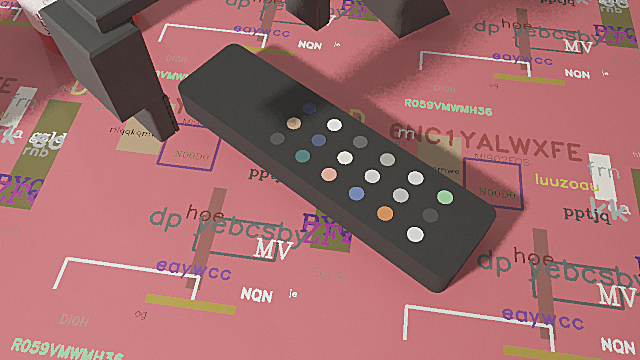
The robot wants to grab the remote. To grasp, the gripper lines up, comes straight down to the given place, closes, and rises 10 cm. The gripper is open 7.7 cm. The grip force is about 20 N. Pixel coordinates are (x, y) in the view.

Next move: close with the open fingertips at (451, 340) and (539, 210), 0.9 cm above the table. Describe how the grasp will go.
The fingers miss it, and close on air.
